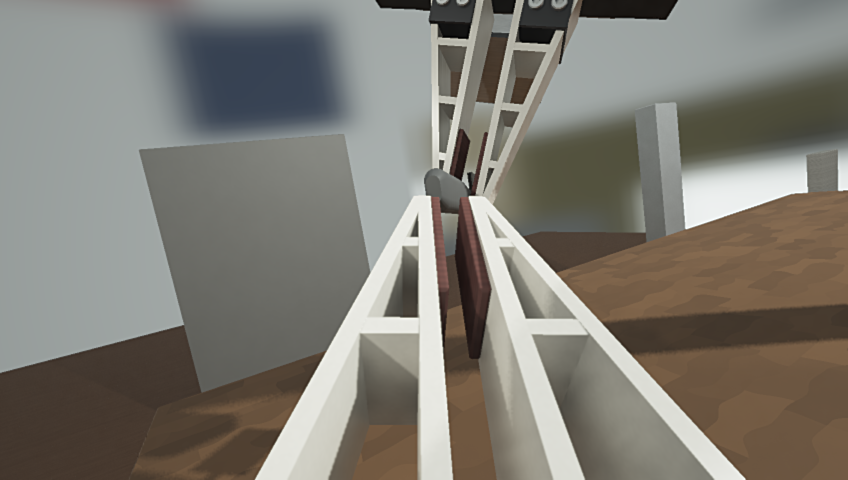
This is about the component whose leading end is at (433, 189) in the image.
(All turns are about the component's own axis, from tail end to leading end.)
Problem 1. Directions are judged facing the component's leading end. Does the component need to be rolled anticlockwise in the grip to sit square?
No

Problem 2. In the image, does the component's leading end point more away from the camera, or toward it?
Toward

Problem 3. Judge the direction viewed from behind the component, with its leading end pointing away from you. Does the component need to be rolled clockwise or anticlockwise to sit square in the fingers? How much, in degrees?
19.6° anticlockwise

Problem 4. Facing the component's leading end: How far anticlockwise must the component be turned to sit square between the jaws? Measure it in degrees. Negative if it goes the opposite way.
-19.6
